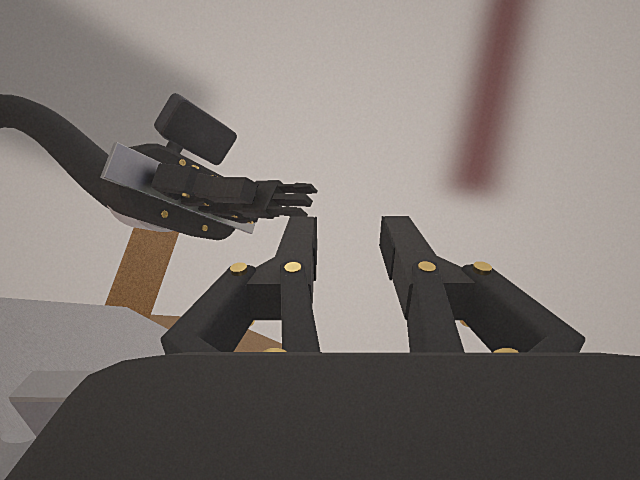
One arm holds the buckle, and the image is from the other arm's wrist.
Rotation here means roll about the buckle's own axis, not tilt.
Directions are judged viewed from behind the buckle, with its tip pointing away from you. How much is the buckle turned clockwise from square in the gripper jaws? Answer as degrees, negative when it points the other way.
-12
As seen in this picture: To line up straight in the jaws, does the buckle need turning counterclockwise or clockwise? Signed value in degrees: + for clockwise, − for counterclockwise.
-12
